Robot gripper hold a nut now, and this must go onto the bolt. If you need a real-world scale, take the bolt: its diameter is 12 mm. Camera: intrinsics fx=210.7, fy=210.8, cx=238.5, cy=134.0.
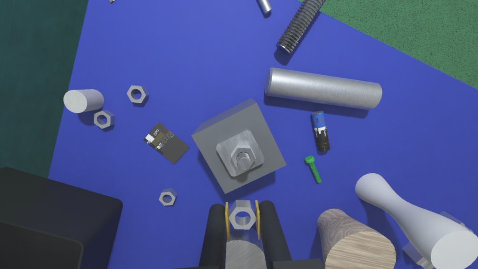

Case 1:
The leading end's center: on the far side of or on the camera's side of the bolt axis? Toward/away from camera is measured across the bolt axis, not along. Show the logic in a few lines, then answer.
Leading end at [242, 210], bolt at [244, 164]
Gap along the axis ≈ 10.9 mm
Pushed straight on, it lands at [241, 203]
Its miss has a component of 38.4 px away from the camera
Scale that way ≈ 1.09 px/mm
Offset = 38.4 / 1.09 = 35.2 mm
=> Far side

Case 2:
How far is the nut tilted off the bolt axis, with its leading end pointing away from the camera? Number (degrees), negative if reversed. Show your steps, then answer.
If it were straight, the nut would be seen about 34° from end-on
It's seen about 34° from end-on
Its rear end leans 34 - 34 = 0°
=> 0

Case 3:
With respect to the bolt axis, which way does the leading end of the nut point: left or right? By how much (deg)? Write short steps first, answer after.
Leading end at [242, 210]
10 mm back along its center line: [242, 218]
If it were straight, that would be at [242, 218]
The difference has a component of 0.0 px left
At about 1.31 px/mm, that's 0.0 / 1.31 = 0.0 mm
Its rear end leans asin(0.0 / 10) = 0° that way
=> 0°
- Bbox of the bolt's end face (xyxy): [237, 157, 251, 170]
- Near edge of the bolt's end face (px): [243, 157]
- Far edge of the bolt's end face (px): [244, 170]
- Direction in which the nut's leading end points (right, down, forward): [-0.02, -0.24, 0.97]
